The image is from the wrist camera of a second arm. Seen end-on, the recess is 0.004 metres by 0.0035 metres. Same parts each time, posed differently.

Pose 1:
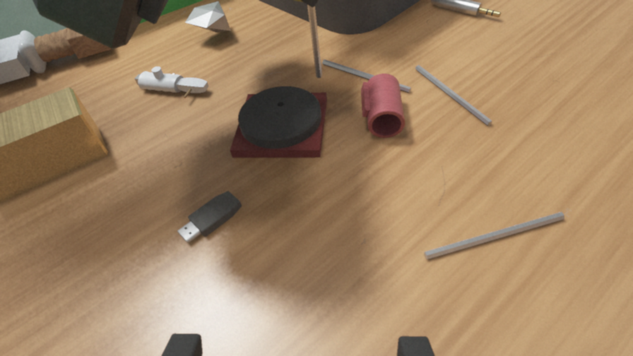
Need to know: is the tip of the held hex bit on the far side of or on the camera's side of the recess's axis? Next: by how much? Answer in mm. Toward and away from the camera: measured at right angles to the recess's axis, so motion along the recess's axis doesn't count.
far side, 11.6 mm
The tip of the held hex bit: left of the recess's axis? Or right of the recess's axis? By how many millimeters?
right, 22.1 mm
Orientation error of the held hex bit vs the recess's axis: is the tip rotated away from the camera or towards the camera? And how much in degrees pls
away, 0.6°
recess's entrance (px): (280, 104)
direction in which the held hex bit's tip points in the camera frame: [0.10, 0.64, 0.76]

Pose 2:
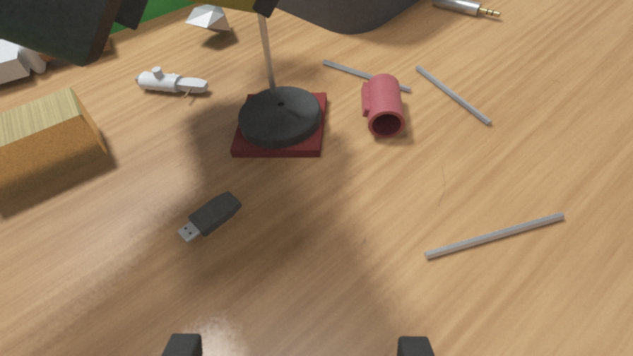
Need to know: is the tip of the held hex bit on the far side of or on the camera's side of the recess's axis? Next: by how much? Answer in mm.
far side, 0.7 mm
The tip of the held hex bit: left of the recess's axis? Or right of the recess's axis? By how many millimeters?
left, 2.3 mm
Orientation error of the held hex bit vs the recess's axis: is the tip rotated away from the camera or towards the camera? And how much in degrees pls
towards, 0.6°
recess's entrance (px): (280, 104)
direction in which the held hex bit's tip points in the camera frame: [0.06, 0.67, 0.74]
